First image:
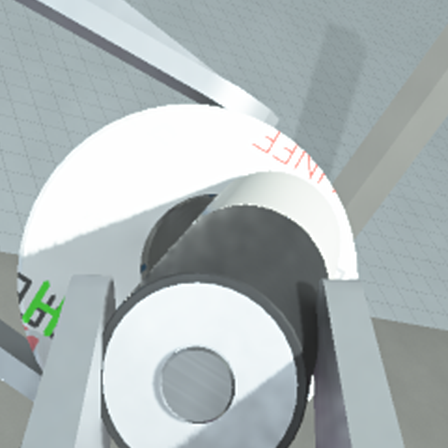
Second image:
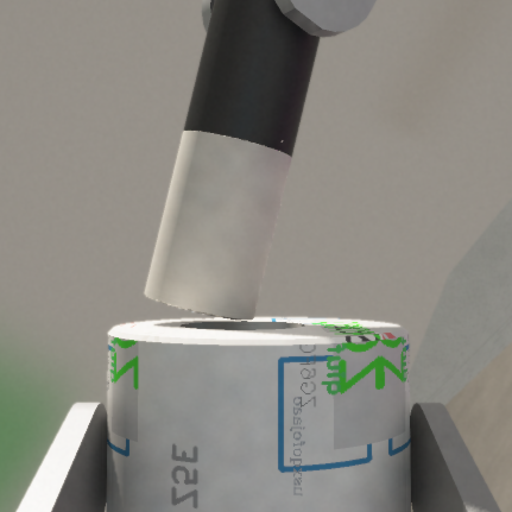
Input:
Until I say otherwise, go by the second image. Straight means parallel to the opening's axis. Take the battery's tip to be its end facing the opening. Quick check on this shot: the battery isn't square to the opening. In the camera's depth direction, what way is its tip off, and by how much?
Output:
Away from the camera, 2.8°
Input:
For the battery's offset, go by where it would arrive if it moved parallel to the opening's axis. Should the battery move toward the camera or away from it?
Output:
toward
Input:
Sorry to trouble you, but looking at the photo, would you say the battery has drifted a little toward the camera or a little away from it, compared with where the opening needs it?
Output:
away
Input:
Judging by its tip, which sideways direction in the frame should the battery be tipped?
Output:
Right
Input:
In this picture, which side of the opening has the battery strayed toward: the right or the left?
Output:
It has strayed toward the left.
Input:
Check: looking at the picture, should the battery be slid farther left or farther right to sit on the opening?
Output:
Farther right
